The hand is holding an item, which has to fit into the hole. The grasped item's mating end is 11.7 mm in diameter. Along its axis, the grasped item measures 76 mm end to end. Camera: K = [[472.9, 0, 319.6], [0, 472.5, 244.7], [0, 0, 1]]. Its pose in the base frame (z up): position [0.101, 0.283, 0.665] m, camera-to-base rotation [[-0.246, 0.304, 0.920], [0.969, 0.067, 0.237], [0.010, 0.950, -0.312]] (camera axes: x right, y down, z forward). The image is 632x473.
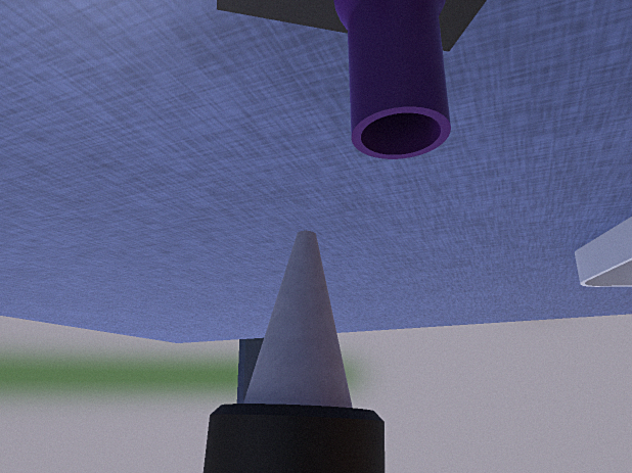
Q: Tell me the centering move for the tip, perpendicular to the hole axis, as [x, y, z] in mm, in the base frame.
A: [5.8, 16.1, 0.0]
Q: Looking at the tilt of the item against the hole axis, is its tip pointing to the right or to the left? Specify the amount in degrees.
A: 2° right
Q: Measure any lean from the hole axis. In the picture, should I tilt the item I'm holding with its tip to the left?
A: Yes
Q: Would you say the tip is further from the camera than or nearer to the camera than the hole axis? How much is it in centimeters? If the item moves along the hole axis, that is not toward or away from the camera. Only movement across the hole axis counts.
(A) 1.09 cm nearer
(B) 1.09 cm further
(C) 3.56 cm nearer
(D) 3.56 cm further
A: A
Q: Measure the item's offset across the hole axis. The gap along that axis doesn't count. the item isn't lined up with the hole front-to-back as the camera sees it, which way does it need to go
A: back, away from the camera
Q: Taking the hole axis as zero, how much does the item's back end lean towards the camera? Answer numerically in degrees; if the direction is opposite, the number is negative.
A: 4
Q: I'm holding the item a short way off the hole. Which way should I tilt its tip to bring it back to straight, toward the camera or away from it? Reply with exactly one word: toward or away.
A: toward
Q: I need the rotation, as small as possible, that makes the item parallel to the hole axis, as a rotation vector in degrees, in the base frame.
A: [-3, 3, 0]
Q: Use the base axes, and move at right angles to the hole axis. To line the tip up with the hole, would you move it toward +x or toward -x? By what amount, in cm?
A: 0.58 cm +x
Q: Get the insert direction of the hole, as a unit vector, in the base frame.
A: [0.00, 0.00, -1.00]
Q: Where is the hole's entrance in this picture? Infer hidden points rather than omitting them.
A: x=400, y=135
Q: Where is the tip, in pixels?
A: x=306, y=234
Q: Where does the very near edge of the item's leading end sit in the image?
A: x=305, y=230
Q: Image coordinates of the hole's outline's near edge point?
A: x=403, y=113
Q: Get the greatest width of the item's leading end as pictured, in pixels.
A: 19
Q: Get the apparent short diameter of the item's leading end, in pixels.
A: 7
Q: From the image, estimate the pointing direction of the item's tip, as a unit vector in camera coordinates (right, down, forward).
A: [0.04, -0.93, 0.37]
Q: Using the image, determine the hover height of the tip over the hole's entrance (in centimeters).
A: 1.94
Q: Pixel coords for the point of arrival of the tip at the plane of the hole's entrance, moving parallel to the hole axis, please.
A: x=306, y=98
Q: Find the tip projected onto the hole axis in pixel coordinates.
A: x=409, y=255
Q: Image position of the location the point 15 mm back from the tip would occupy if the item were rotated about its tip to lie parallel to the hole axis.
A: x=306, y=360
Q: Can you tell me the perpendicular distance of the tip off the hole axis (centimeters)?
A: 1.71
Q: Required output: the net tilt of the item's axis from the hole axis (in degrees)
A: 4
